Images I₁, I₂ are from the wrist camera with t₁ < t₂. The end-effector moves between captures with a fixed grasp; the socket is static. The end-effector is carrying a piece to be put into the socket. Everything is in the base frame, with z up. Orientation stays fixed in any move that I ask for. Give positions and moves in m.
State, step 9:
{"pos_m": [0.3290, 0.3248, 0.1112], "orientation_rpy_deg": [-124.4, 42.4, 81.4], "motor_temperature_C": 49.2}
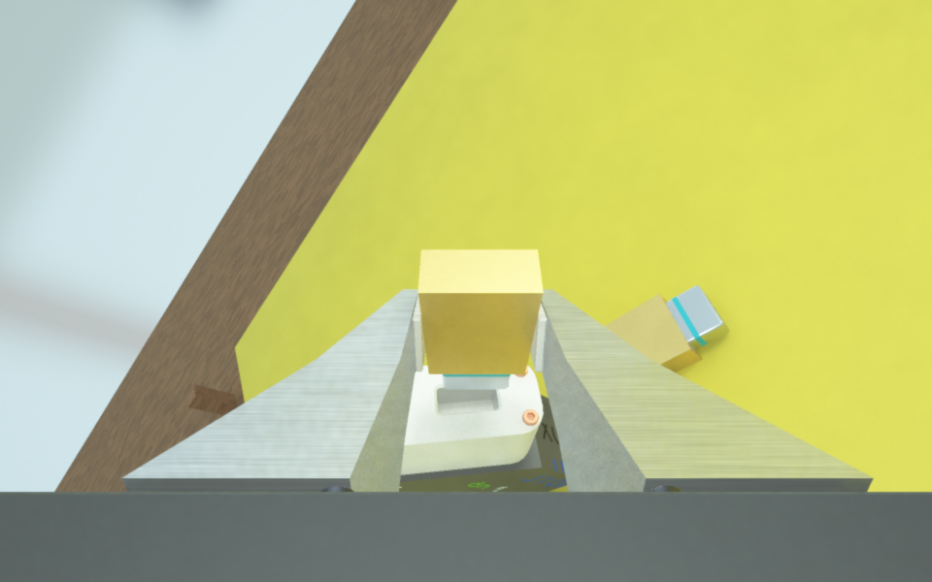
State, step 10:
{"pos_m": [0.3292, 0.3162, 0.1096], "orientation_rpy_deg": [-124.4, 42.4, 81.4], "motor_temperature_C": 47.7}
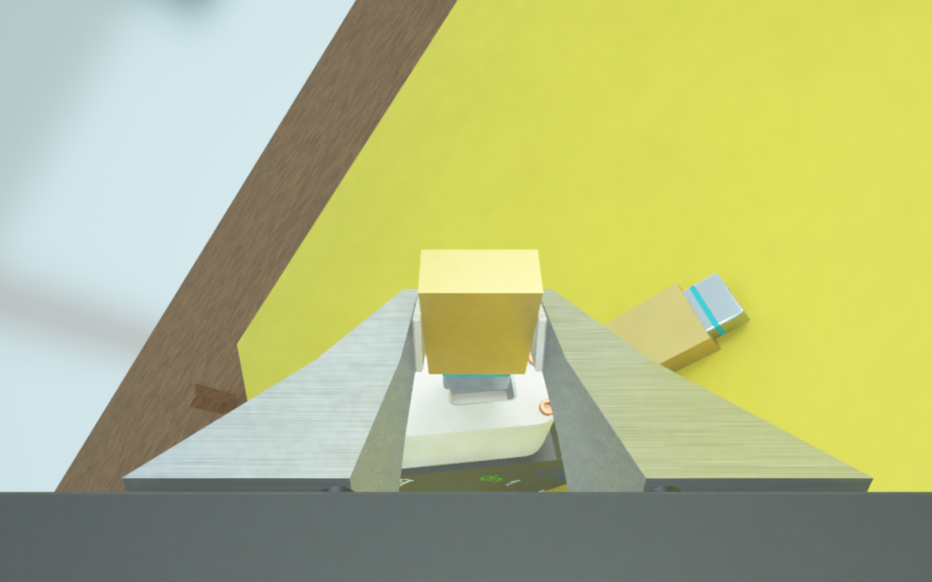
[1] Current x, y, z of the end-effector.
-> [0.3292, 0.3162, 0.1096]
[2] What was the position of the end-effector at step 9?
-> [0.3290, 0.3248, 0.1112]
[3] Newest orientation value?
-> [-124.4, 42.4, 81.4]
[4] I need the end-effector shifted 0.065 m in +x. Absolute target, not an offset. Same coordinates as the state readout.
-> [0.3942, 0.3162, 0.1096]
